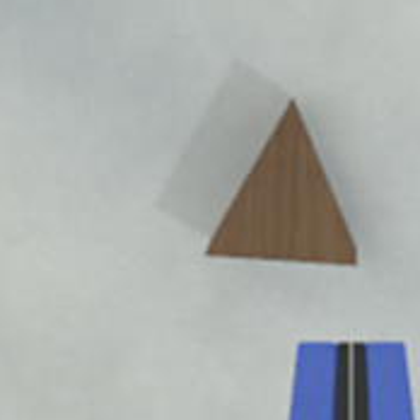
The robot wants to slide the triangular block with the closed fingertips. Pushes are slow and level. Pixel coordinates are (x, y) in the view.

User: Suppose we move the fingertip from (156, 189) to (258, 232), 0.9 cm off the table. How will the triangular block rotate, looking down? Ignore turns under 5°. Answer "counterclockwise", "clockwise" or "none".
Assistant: counterclockwise
